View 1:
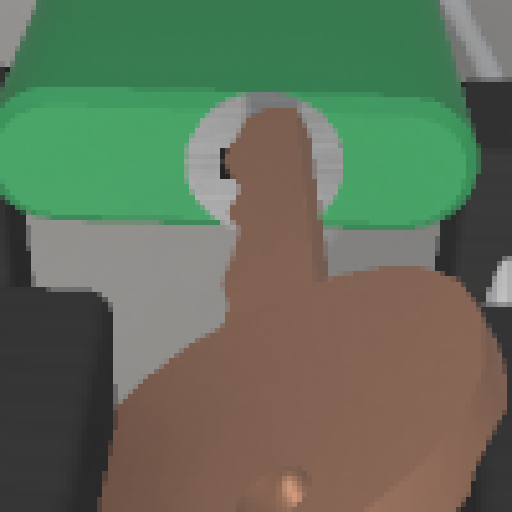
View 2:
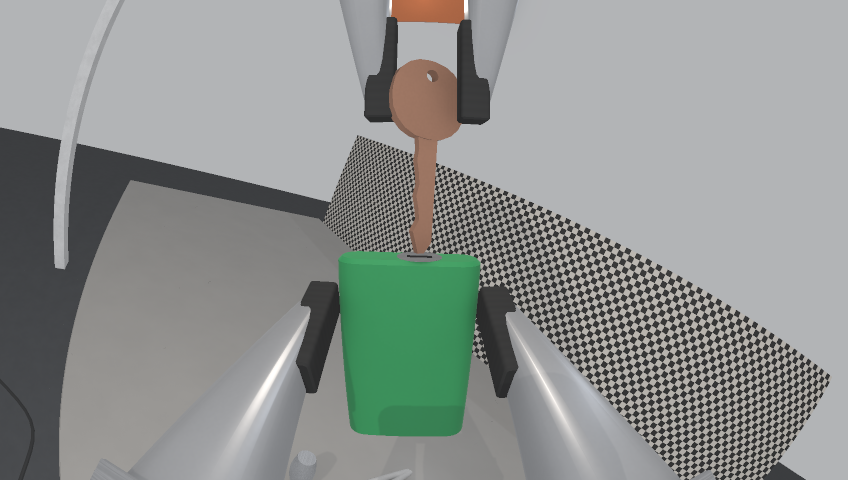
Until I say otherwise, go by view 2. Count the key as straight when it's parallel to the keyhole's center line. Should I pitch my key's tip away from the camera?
Yes.

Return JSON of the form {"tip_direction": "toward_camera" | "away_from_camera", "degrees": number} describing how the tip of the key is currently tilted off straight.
{"tip_direction": "toward_camera", "degrees": 3.1}

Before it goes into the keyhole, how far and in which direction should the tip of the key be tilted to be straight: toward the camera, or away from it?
3.1° away from the camera

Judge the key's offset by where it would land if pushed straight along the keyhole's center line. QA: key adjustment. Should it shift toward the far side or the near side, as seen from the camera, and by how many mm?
Near side, 4 mm

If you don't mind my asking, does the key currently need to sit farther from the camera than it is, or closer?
closer
